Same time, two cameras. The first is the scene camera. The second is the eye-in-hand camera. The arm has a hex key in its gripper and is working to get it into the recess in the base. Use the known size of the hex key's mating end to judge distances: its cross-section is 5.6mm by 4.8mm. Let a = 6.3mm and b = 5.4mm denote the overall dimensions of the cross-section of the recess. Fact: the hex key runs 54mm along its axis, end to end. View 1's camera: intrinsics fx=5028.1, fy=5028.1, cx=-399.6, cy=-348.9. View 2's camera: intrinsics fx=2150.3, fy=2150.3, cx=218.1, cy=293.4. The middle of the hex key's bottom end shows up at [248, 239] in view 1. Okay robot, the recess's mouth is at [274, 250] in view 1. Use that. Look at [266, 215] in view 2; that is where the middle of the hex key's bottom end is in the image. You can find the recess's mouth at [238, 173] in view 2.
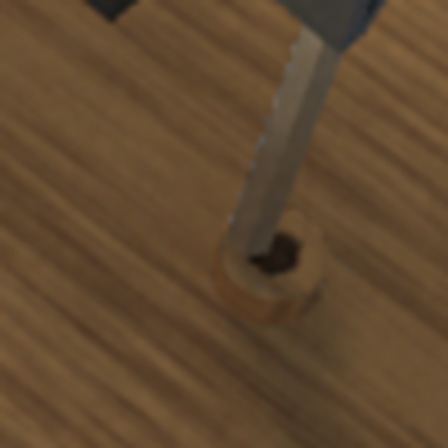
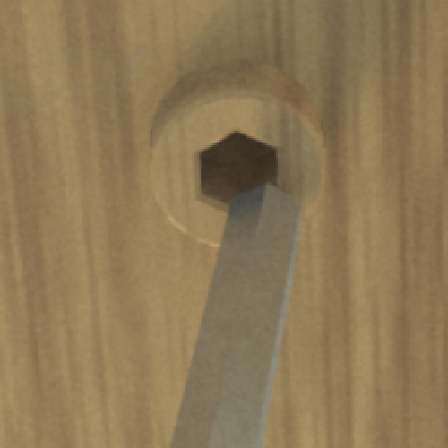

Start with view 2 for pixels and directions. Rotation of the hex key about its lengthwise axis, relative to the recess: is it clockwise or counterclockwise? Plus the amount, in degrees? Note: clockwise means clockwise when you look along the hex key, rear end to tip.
clockwise, 4°
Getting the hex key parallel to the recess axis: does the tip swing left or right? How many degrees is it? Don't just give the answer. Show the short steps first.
Tip at [266, 215]
20 mm back along its center line: [233, 370]
If it were straight, that would be at [279, 366]
The difference has a component of 46.2 px left
At about 16.3 px/mm, that's 46.2 / 16.3 = 2.8 mm
Its rear end leans asin(2.8 / 20) = 8° that way, so its tip points right
So: left, 8°
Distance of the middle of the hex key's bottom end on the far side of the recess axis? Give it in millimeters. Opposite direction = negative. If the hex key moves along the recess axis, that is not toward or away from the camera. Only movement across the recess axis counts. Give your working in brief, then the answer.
View 2: tip at [266, 215], recess at [238, 173]
View 1: tip at [248, 239], recess at [274, 250]
Let g be the gap along the axis, d the offset away from view 2's camera, and s the offset to the right in view 2
s ≈ 1.7 mm
In view 2 it looks 3.0 mm out along the axis: 0.44 g + 0.9 d - 0.01 s = 3.0
In view 1 it looks -3.1 mm across the axis (right is positive): -0.92 d - 0.39 s = -3.1
Solving: g = 1.4 mm, d = 2.6 mm
So: 2.6
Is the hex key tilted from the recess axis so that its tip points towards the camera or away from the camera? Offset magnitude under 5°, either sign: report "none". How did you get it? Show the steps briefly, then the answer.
If it were straight, the hex key would be seen about 28° from end-on
It's seen about 29° from end-on
Its rear end leans 29 - 28 = 1° away from the camera, so its tip points towards the camera
So: none
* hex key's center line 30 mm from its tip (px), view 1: [313, 63]
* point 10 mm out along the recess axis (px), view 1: [289, 201]
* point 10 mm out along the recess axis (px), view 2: [243, 241]
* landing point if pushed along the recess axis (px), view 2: [265, 205]
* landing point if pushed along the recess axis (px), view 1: [246, 246]
